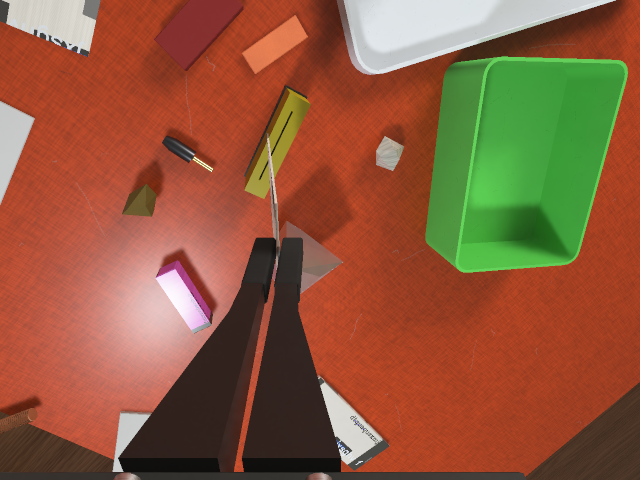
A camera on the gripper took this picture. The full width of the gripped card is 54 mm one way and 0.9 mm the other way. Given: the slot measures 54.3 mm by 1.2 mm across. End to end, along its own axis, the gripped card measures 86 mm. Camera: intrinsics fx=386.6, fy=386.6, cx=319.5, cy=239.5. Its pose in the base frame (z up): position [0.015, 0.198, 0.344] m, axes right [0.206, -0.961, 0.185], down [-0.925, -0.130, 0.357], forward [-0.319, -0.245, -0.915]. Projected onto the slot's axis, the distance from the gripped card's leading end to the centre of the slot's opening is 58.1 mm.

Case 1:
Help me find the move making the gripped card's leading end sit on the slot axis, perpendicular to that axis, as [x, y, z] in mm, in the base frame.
[6.6, -3.8, 0.7]

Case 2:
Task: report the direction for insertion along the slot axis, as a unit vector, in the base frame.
[0.10, -0.03, -0.99]

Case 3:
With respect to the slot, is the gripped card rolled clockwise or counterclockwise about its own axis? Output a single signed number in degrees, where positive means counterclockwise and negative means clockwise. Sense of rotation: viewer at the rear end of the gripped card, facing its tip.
+28

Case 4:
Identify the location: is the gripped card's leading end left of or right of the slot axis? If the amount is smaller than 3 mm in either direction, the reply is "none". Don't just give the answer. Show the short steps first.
Tip at (270, 179), slot at (275, 146)
Gap along the axis ≈ 58.1 mm
Pushed straight in, it lands at (268, 154)
Its miss has a component of 7.4 px left
Scale that way ≈ 1.41 px/mm
Offset = 7.4 / 1.41 = 5.2 mm
Final answer: left

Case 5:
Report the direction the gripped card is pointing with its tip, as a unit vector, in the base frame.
[0.18, 0.01, -0.98]

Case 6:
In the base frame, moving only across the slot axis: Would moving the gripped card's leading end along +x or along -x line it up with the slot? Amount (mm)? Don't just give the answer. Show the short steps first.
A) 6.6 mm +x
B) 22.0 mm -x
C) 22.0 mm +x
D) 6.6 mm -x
Move right ≈ 5.2 mm, along [0.22, -0.97, 0.05]
Move down in the image ≈ -5.6 mm, along [-0.97, -0.23, -0.09]
x: 5.2 × 0.22 + -5.6 × -0.97 = 6.6 mm
Final answer: A

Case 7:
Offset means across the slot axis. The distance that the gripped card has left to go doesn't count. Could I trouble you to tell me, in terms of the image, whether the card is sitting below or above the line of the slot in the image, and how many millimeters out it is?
Below, 5.6 mm

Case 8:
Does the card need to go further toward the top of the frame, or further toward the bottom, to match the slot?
Further toward the top

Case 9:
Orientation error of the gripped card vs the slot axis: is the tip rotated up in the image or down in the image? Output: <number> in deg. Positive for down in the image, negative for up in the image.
-5

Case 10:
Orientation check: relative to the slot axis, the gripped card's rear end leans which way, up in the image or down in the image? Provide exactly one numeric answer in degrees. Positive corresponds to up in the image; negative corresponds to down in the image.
-5

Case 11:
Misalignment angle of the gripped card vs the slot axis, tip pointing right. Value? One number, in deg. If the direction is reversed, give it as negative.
-1

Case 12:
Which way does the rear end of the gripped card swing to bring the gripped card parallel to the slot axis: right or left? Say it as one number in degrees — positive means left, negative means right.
+1

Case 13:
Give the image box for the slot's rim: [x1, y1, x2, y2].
[259, 112, 292, 179]

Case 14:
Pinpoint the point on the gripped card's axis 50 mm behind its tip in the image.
(274, 220)

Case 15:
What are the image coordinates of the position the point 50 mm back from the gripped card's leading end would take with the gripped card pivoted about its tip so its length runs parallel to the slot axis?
(272, 212)
